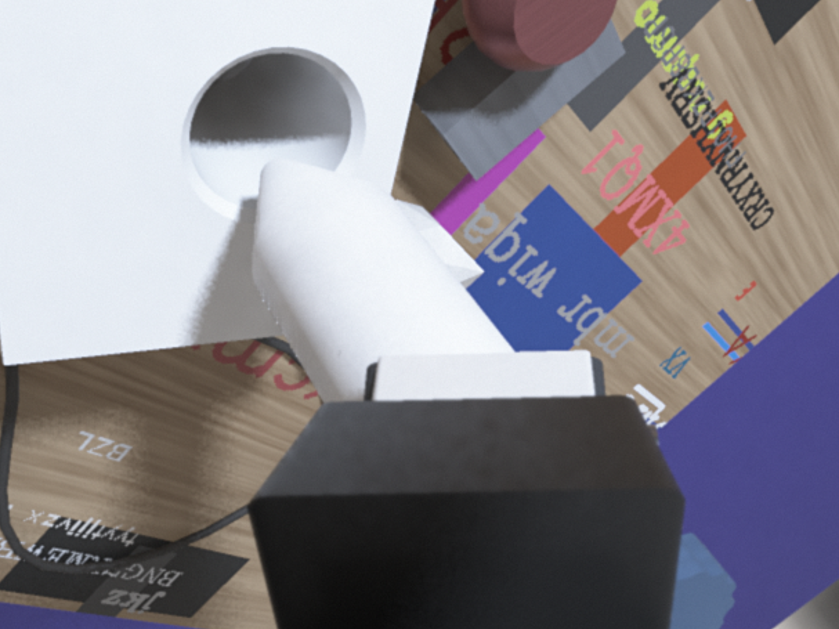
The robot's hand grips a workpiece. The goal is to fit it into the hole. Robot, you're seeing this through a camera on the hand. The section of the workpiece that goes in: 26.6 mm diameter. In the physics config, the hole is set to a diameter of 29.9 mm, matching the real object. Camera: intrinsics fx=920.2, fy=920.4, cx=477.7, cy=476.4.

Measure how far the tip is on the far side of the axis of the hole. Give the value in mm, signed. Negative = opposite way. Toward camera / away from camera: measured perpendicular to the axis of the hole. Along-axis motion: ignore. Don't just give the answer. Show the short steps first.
Tip at (278, 175), hole at (277, 141)
Gap along the axis ≈ 5.0 mm
Pushed straight in, it lands at (268, 159)
Its miss has a component of 10.3 px farther from the camera
Scale that way ≈ 4.94 px/mm
Offset = 10.3 / 4.94 = 2.1 mm
Final answer: 2.1
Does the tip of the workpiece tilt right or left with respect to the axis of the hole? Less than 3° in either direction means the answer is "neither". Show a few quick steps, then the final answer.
Tip at (278, 175)
30 mm back along its center line: (346, 274)
If it were straight, that would be at (343, 279)
The difference has a component of 5.0 px right
At about 6.3 px/mm, that's 5.0 / 6.3 = 0.8 mm
Its back end leans asin(0.8 / 30) = 2° that way, so its tip points left
Final answer: neither
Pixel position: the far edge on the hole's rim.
(313, 200)
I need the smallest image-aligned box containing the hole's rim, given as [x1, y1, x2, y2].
[192, 59, 355, 214]
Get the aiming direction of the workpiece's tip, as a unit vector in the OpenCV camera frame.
[-0.48, -0.70, 0.53]
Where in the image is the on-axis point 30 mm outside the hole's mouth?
(342, 241)
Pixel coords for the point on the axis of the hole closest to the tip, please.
(287, 157)
